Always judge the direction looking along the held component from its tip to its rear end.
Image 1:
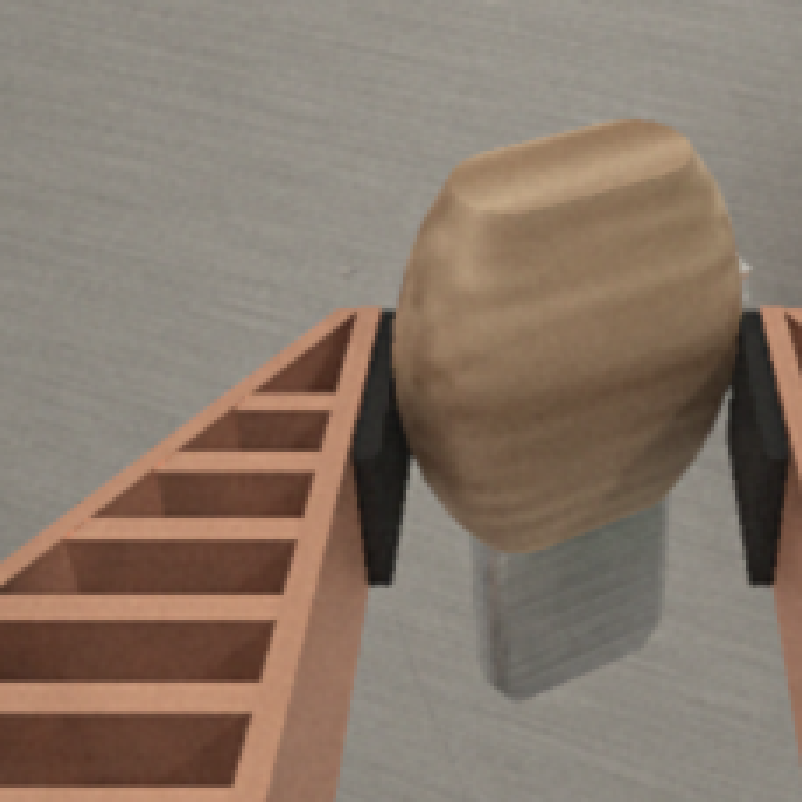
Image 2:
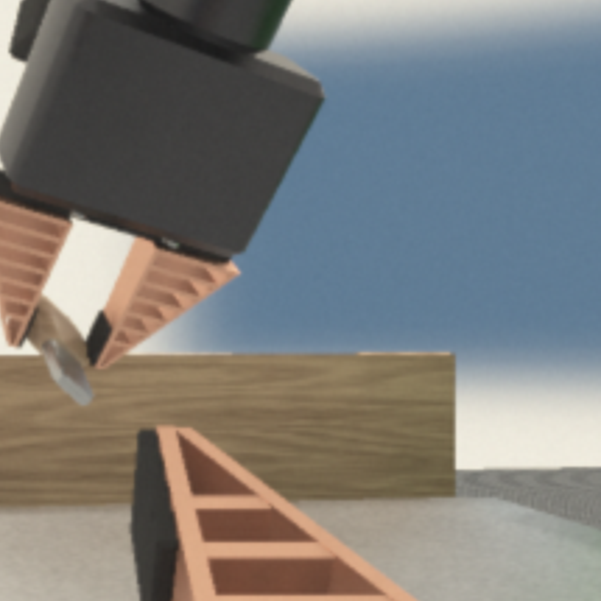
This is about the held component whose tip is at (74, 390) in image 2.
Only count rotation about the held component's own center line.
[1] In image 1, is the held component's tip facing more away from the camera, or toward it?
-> Away
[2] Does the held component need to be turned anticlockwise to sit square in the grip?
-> Yes
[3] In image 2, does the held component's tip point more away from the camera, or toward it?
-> Toward
